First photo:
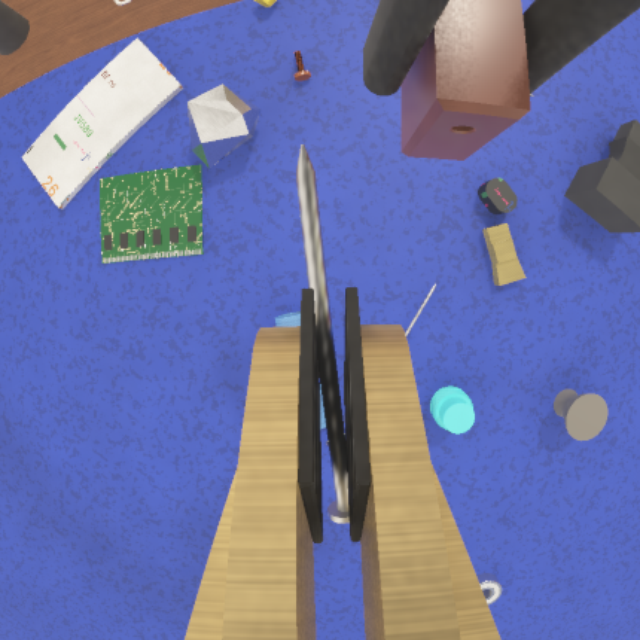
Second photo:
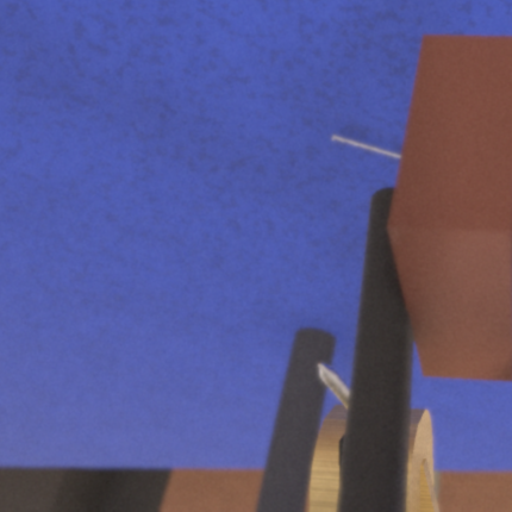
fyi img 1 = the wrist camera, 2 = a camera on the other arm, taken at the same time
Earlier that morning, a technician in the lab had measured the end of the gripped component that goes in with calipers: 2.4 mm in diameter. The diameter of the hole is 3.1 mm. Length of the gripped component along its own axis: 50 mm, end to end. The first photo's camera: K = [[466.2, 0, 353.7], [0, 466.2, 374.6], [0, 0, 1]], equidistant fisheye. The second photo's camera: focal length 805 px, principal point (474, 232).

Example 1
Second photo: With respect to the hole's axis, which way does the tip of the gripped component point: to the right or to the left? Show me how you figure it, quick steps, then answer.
Tip at (319, 363)
10 mm back along its center line: (341, 389)
If it were straight, that would be at (333, 393)
The difference has a component of 8.6 px to the right
At about 6.84 px/mm, that's 8.6 / 6.84 = 1.3 mm
Its back end leans asin(1.3 / 10) = 7° that way, so its tip points to the left
Final answer: Left
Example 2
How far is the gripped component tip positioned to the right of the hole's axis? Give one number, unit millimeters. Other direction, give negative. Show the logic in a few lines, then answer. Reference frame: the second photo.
Tip at (319, 363), hole at (471, 326)
Gap along the axis ≈ 4.3 mm
Pushed straight in, it lands at (312, 349)
Its miss has a component of 158.5 px to the left
Scale that way ≈ 7.47 px/mm
Offset = 158.5 / 7.47 = 21.2 mm
Final answer: -21.2
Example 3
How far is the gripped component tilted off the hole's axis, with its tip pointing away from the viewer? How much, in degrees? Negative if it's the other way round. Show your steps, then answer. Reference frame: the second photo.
Tip at (319, 363)
10 mm back along its center line: (341, 389)
If it were straight, that would be at (333, 393)
The difference has a component of 1.3 px away from the viewer
At about 6.06 px/mm, that's 1.3 / 6.06 = 0.2 mm
Its back end leans asin(0.2 / 10) = 1° that way, so its tip points toward the viewer
Final answer: -1
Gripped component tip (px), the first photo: (302, 144)
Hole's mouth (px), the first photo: (462, 129)
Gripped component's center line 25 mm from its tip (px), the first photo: (324, 345)
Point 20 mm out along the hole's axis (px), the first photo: (462, 274)
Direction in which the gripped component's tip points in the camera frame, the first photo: [-0.10, -0.95, -0.30]
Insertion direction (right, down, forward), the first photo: [0.00, -0.97, -0.23]
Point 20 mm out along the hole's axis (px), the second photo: (478, 388)
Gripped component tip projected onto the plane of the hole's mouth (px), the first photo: (303, 112)
